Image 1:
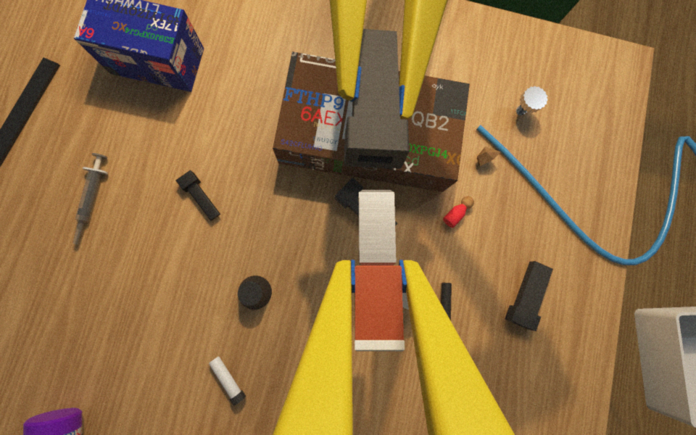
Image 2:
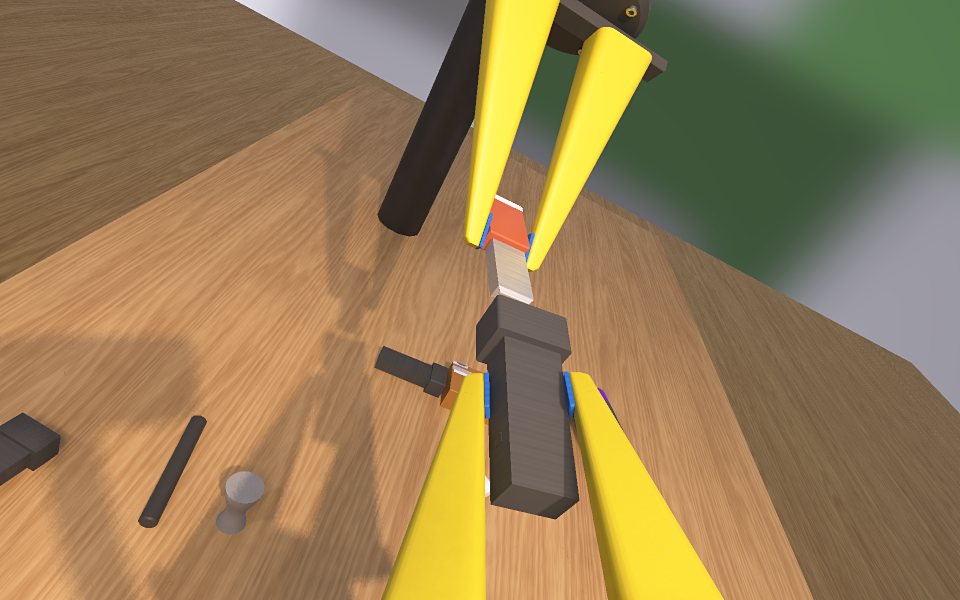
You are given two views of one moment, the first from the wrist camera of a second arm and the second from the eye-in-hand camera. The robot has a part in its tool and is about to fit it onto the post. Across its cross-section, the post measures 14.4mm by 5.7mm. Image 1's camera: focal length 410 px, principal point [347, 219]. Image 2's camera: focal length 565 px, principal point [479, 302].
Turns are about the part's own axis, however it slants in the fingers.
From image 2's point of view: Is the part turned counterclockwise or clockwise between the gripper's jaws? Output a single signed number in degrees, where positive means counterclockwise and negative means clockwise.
-27
